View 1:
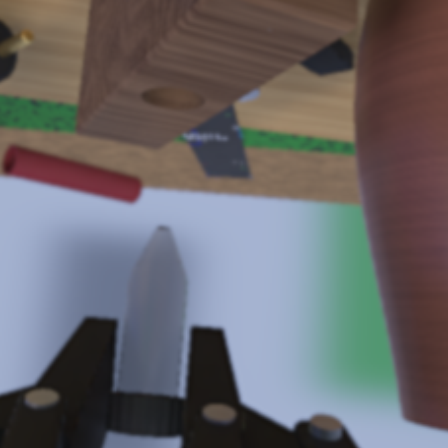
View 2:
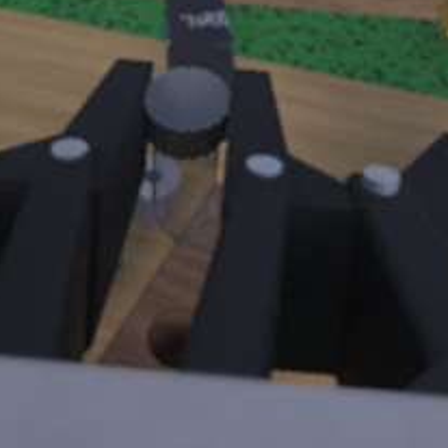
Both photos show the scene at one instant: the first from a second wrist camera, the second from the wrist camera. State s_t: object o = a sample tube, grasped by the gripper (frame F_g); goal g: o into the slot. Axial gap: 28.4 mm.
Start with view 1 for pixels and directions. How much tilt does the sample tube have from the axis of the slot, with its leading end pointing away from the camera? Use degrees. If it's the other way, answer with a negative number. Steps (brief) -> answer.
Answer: If it were straight, the sample tube would be seen about 82° from end-on
It's seen about 78° from end-on
Its rear end leans 82 - 78 = 4° toward the camera, so its leading end points away from the camera
Answer: 4
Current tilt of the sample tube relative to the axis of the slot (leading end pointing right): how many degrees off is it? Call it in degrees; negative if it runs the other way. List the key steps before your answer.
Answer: Leading end at x=163, y=227
30 mm back along its center line: x=149, y=369
If it were straight, that would be at x=151, y=369
The difference has a component of 1.3 px left
At about 4.84 px/mm, that's 1.3 / 4.84 = 0.3 mm
Its rear end leans asin(0.3 / 30) = 1° that way, so its leading end points right
Answer: 1
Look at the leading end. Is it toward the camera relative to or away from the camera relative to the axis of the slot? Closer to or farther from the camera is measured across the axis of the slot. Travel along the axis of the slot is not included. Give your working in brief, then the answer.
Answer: View 1: leading end at x=163, y=227, slot at x=173, y=99
View 2: leading end at x=181, y=240, slot at x=178, y=336
Let g be the gap along the axis, d the offset away from view 1's camera, and s the offset to the right in view 1
s ≈ 0.5 mm
In view 1 it looks 27.8 mm out along the axis: 0.94 g + 0.34 d = 27.8
In view 2 it looks 17.4 mm out along the axis: 0.51 g + 0.85 d + 0.12 s = 17.4
Solving: g = 28.3 mm, d = 3.4 mm
Answer: Away
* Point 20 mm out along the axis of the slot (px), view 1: x=165, y=187
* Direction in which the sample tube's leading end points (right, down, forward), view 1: [0.08, -0.96, 0.26]
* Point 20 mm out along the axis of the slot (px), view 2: x=180, y=280
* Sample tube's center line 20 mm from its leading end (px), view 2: x=184, y=178
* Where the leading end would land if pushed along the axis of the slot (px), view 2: x=178, y=321
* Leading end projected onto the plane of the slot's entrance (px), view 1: x=174, y=104
